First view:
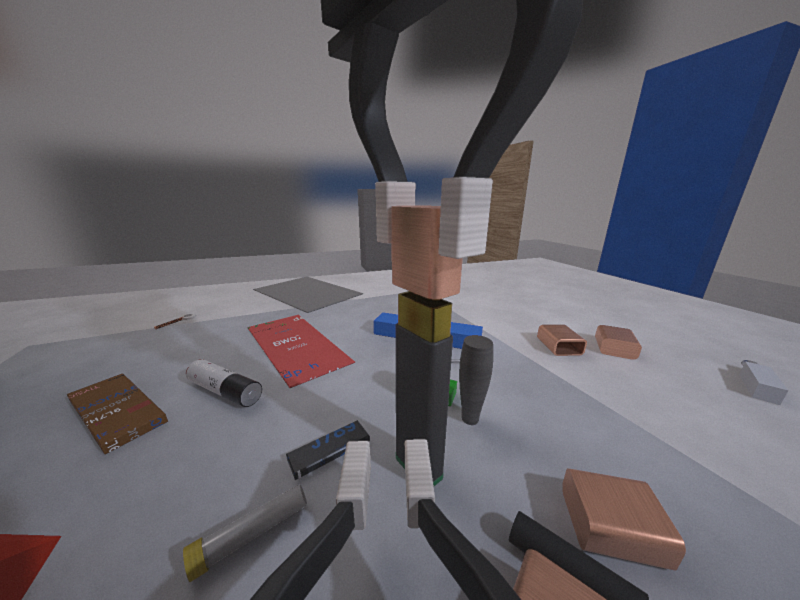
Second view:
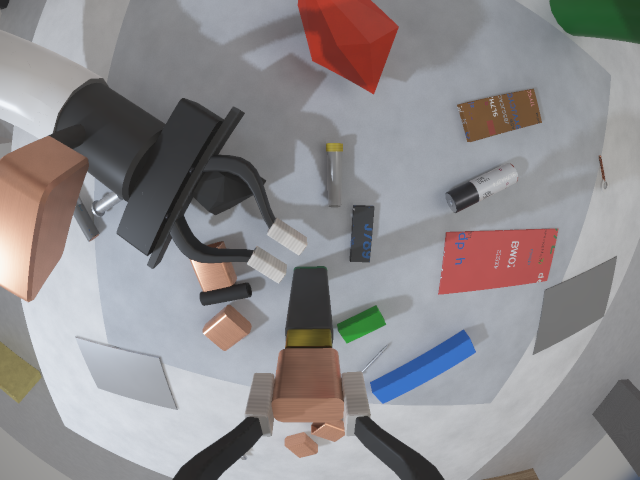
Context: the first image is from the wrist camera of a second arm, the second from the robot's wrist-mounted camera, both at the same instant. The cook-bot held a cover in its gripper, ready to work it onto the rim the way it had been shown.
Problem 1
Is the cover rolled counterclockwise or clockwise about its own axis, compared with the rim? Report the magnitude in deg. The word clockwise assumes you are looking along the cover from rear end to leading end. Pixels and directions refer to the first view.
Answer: 0.0°

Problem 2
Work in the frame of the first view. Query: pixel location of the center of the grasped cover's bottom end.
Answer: [424, 287]

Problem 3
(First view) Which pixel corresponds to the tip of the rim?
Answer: [424, 298]

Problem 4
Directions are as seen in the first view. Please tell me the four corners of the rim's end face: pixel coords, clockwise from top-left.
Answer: [396, 293], [415, 289], [454, 303], [434, 309]

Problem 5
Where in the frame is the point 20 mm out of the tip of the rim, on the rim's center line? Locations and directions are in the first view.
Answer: [425, 253]

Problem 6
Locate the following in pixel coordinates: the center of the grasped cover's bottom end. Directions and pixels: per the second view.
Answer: [308, 360]

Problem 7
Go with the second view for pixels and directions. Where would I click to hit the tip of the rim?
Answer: [308, 354]

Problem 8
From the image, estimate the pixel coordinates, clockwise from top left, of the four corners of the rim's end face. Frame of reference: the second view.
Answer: [284, 346], [332, 345], [332, 362], [286, 362]

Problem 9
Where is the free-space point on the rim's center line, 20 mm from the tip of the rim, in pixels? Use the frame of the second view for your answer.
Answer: [308, 381]

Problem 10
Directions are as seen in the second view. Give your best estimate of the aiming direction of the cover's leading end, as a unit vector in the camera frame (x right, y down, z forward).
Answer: [-0.02, -0.31, 0.95]

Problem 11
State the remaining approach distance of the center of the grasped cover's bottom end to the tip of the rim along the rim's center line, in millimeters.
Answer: 5.0 mm

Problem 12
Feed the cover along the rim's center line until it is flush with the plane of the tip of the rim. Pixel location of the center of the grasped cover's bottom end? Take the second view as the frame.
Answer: [308, 354]

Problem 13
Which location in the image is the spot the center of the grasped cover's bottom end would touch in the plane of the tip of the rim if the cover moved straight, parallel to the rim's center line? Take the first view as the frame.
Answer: [424, 298]

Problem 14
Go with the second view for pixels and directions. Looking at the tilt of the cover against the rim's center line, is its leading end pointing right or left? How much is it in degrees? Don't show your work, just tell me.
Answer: 0.0°
